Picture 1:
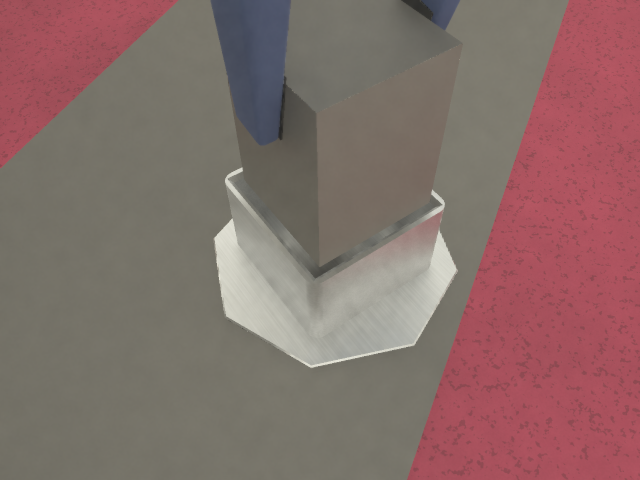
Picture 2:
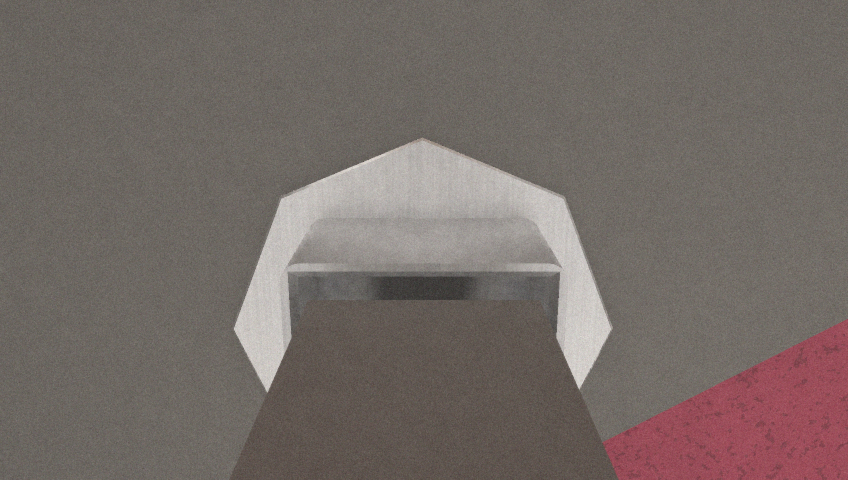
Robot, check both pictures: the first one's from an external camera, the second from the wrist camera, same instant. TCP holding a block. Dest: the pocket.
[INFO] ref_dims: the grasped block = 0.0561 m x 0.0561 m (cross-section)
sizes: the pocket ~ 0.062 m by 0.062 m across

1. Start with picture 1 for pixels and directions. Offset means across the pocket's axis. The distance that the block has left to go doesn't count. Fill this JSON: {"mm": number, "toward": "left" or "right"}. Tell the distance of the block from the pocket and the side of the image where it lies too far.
{"mm": 1.0, "toward": "right"}

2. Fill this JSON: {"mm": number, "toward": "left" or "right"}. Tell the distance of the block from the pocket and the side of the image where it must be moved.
{"mm": 1.0, "toward": "left"}

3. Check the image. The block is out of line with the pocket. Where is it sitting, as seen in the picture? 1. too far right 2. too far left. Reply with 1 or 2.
1

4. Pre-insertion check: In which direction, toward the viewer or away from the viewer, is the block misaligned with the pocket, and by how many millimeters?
Toward the viewer, 1.3 mm
